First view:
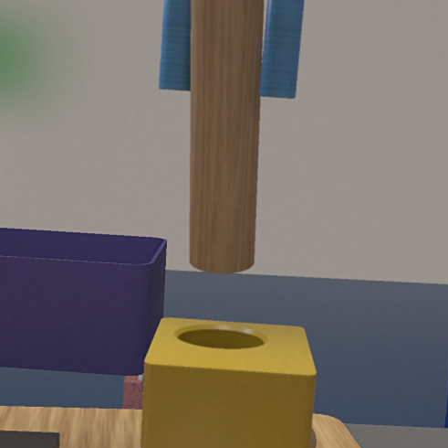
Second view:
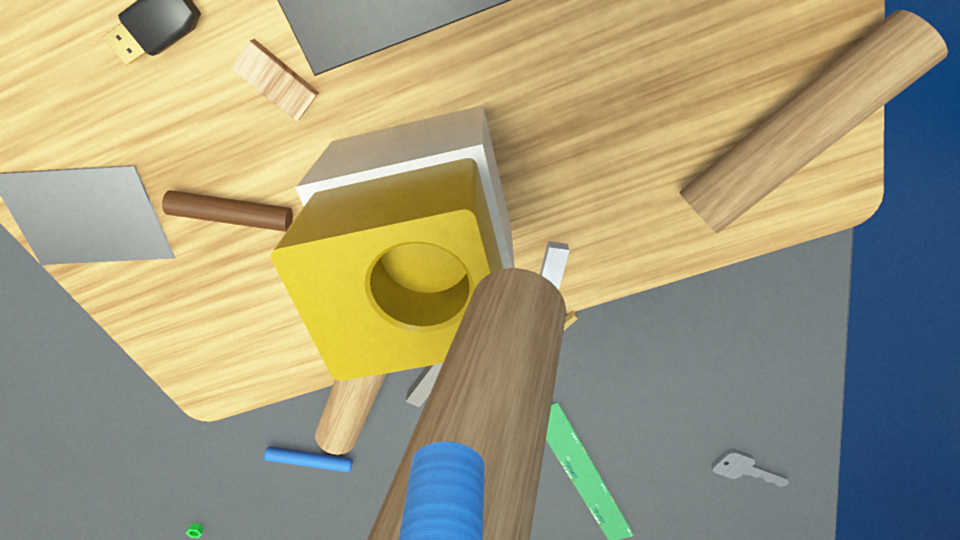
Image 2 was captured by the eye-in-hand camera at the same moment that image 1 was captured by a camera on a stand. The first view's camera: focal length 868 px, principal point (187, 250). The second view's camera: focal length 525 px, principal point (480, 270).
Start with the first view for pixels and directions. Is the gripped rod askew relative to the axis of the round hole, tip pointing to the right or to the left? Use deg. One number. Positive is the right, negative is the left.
2
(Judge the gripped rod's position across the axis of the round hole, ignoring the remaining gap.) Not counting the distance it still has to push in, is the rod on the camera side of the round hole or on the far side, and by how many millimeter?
On the far side, 29.9 mm.
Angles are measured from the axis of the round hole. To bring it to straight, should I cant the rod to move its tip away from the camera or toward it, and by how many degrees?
Tip toward the camera, 13°
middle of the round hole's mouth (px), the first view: (221, 336)
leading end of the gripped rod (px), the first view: (221, 260)
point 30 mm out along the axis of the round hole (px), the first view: (226, 251)
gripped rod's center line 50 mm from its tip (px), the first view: (224, 132)
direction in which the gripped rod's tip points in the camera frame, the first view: [-0.01, 0.93, 0.37]
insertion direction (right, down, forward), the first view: [-0.05, 0.99, 0.16]
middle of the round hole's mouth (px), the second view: (419, 289)
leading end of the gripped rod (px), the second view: (518, 308)
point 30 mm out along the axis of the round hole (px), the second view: (406, 354)
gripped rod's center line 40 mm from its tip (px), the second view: (483, 427)
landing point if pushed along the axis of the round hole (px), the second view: (514, 265)
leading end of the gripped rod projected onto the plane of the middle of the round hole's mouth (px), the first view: (218, 316)
